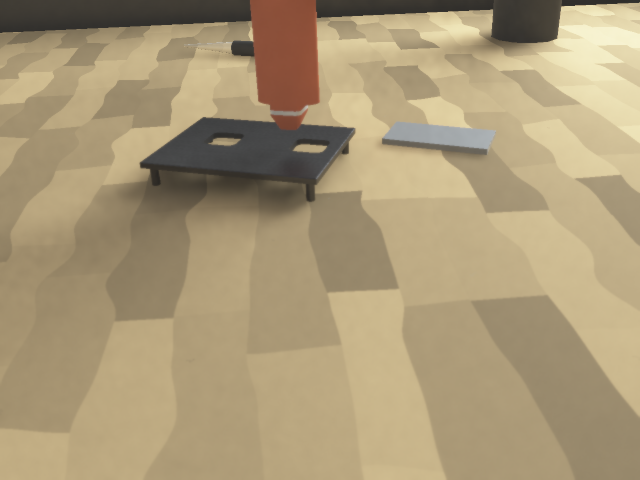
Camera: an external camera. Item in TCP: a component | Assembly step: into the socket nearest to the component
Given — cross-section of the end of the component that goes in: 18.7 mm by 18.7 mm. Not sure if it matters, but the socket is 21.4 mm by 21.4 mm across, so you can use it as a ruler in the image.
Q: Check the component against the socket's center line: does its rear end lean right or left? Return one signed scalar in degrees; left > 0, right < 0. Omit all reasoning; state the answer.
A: 0.4
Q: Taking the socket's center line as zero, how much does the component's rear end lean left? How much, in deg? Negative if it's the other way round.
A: 0.4
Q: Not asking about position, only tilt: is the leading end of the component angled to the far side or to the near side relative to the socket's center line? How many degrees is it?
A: Near side, 0.7°
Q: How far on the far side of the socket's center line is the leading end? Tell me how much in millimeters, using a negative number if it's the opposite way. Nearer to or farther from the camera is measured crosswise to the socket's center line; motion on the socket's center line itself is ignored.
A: 0.8
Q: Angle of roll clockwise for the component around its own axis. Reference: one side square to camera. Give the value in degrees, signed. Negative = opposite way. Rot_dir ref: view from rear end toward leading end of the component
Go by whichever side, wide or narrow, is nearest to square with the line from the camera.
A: 19.1
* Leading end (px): [290, 127]
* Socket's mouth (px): [309, 145]
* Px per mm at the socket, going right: 1.7
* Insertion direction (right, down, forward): [0.03, 0.88, 0.48]
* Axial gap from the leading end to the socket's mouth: 11.7 mm
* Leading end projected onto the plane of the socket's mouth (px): [291, 145]
